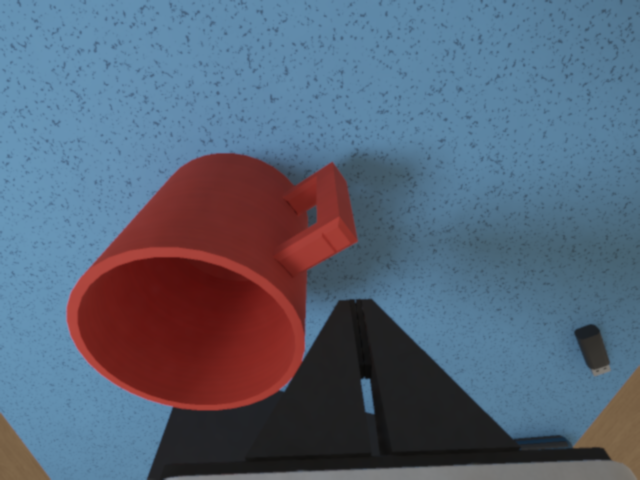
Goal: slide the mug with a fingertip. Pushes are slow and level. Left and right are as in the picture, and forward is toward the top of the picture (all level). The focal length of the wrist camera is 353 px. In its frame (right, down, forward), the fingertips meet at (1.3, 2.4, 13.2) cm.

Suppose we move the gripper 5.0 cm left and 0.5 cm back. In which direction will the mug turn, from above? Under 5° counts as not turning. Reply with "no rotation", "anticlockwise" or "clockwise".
no rotation

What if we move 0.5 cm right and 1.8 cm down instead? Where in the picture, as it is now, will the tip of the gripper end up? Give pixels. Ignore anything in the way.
(363, 274)

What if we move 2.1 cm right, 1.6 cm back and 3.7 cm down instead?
(389, 277)
